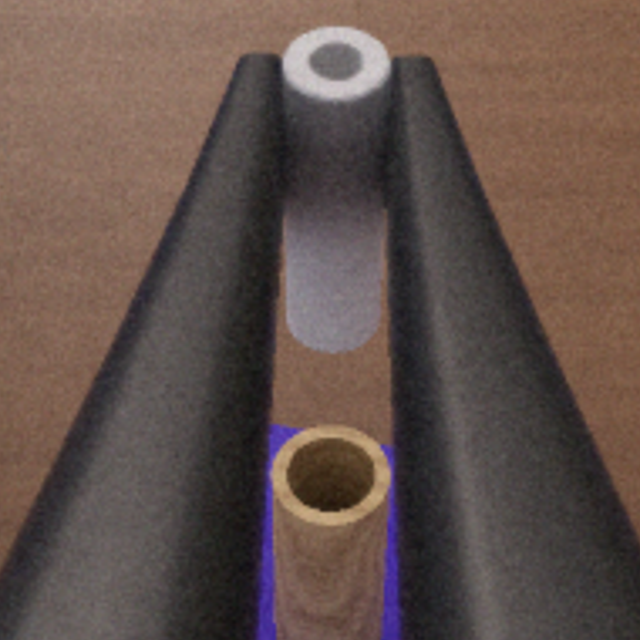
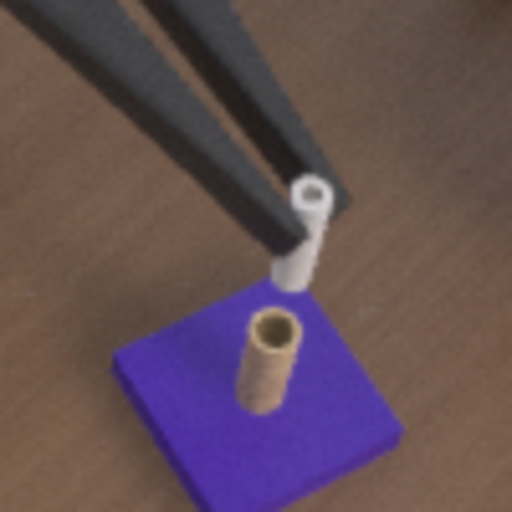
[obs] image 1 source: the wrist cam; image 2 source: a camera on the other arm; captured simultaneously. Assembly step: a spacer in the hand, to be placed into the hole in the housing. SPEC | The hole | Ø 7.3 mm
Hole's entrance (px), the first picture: (331, 474)
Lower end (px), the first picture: (333, 315)
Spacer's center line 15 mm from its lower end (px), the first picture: (335, 179)
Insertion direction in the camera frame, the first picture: [-0.03, 0.69, 0.73]
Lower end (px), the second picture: (290, 274)
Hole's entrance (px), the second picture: (275, 330)
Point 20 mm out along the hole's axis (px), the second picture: (289, 276)
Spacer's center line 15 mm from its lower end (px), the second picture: (302, 230)
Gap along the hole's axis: 20.7 mm
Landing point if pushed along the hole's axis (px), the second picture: (275, 330)
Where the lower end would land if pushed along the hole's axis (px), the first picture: (330, 473)
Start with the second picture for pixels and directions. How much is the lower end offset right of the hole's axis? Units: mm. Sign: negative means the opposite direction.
0.0
